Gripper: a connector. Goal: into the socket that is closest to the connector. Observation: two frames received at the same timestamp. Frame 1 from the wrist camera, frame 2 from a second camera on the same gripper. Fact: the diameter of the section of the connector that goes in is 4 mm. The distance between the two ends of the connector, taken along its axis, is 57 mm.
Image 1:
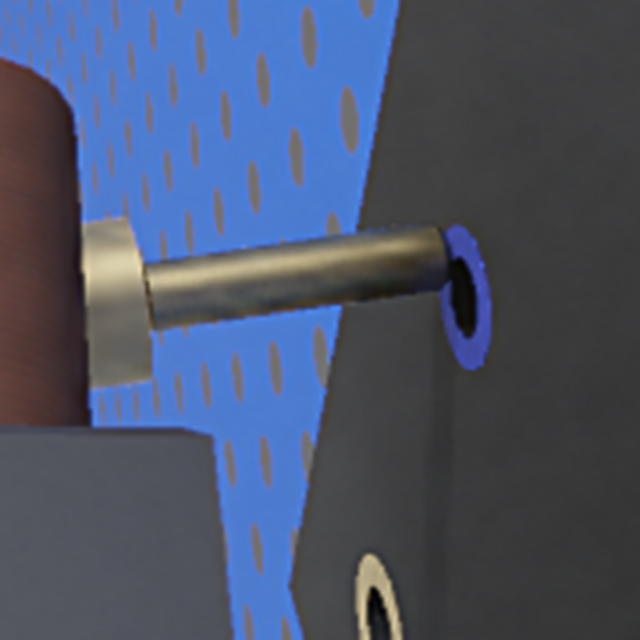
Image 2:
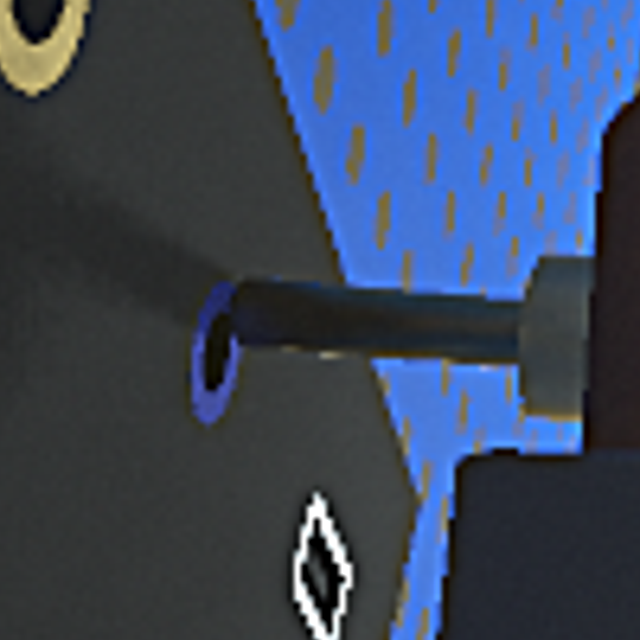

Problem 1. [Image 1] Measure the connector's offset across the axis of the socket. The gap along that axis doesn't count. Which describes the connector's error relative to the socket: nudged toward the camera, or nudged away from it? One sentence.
It's nudged away from the camera.

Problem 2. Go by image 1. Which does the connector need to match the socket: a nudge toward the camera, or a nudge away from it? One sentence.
It needs a nudge toward the camera.

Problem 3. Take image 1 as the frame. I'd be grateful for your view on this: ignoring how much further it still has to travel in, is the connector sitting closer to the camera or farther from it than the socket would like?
farther

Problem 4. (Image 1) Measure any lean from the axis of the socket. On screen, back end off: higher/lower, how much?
Lower, 3°

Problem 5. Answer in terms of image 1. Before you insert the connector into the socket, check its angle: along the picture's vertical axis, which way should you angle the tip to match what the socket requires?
Down

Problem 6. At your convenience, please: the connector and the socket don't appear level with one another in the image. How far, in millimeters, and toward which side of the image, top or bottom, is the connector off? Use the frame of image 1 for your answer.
Toward the top, 3 mm

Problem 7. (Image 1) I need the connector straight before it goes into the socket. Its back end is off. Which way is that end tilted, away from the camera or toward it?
Away from the camera.

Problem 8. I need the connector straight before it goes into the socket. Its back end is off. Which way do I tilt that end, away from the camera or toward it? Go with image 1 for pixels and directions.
Toward the camera.
